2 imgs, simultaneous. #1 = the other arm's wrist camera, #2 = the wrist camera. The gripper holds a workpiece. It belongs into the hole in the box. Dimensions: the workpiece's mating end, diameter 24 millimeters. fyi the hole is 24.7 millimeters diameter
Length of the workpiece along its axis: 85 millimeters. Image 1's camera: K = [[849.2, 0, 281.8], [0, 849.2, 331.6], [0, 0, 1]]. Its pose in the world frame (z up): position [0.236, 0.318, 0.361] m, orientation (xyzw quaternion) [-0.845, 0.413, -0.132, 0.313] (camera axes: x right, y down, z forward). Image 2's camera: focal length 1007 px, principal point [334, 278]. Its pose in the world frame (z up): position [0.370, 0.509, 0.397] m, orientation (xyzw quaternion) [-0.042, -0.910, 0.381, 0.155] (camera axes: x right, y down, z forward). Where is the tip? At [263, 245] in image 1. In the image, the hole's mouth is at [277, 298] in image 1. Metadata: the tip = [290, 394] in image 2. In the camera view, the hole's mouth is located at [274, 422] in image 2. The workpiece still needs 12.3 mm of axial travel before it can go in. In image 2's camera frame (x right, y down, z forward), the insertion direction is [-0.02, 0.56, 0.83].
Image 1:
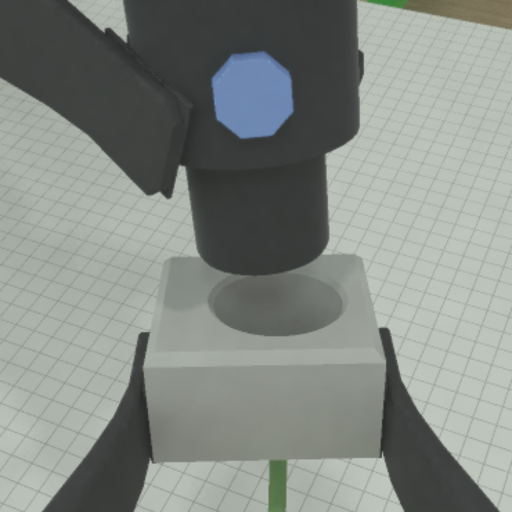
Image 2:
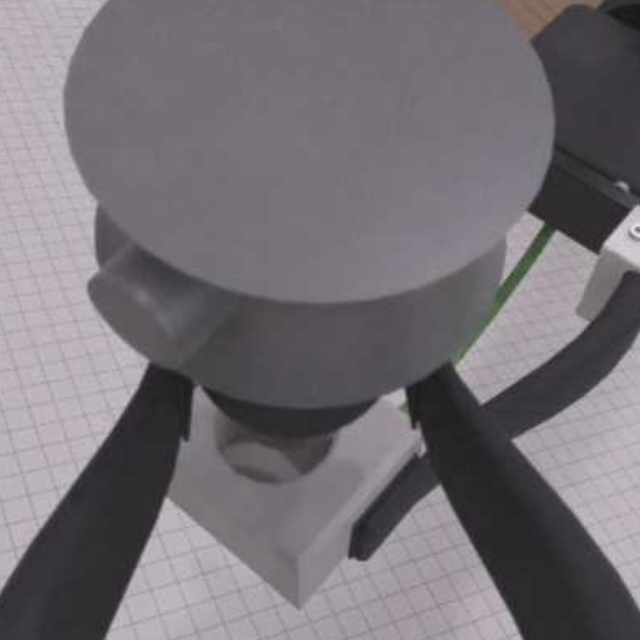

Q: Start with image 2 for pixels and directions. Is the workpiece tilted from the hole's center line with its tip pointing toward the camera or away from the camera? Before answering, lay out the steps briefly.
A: Tip at [290, 394]
50 mm back along its center line: [300, 250]
If it were straight, that would be at [285, 236]
The difference has a component of 14.1 px toward the camera
At about 5.43 px/mm, that's 14.1 / 5.43 = 2.6 mm
Its back end leans asin(2.6 / 50) = 3° that way, so its tip points away from the camera
So: away

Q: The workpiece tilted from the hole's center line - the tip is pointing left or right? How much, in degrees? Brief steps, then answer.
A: Tip at [290, 394]
50 mm back along its center line: [300, 250]
If it were straight, that would be at [285, 236]
The difference has a component of 14.3 px right
At about 6.74 px/mm, that's 14.3 / 6.74 = 2.1 mm
Its back end leans asin(2.1 / 50) = 2° that way, so its tip points left
So: 2° left

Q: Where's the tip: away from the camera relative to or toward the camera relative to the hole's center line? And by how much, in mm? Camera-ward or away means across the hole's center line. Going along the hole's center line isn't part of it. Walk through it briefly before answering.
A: Image 2: tip at [290, 394], hole at [274, 422]
Image 1: tip at [263, 245], hole at [277, 298]
Let g be the gap along the axis, d the offset away from image 2's camera, and s the offset to the right in image 2
s ≈ 3.3 mm
In image 2 it looks 5.2 mm out along the axis: 0.44 g + 0.9 d - 0.02 s = 5.2
In image 1 it looks 9.6 mm out along the axis: 0.86 g - 0.36 d - 0.35 s = 9.6
Solving: g = 12.4 mm, d = -0.2 mm
So: 0.2 mm toward

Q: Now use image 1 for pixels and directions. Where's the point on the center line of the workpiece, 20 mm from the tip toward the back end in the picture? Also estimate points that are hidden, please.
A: [253, 138]

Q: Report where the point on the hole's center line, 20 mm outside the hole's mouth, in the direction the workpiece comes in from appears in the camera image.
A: [277, 201]

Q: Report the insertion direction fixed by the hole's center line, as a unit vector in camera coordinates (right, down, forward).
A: [0.00, 0.84, 0.54]

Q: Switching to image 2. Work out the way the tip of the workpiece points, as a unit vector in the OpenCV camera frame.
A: [-0.07, 0.52, 0.85]

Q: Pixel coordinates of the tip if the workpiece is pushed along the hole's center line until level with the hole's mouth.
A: [290, 423]

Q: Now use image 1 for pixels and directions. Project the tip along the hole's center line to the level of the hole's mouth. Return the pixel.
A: [264, 304]

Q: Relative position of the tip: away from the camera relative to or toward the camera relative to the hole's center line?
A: toward

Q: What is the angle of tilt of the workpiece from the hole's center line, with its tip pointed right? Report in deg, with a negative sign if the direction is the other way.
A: 4
